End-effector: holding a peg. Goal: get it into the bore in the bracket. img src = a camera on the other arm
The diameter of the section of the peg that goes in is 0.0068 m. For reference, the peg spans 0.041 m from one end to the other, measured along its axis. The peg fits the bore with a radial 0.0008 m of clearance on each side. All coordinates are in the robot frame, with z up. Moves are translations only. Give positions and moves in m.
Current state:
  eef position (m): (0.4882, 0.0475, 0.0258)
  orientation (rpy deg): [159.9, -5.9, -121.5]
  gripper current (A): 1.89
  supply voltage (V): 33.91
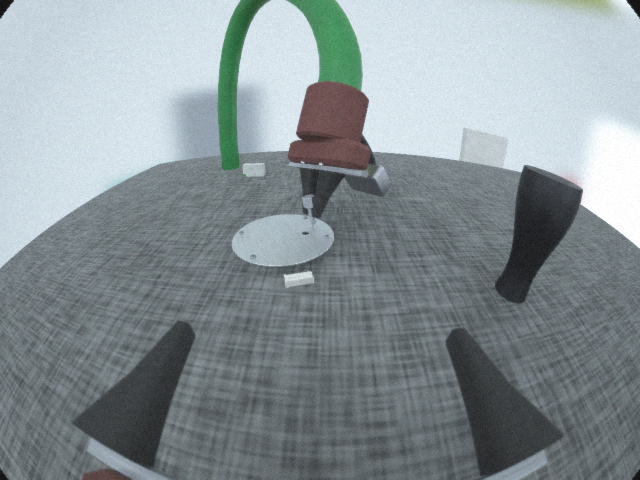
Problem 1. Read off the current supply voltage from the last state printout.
33.91 V
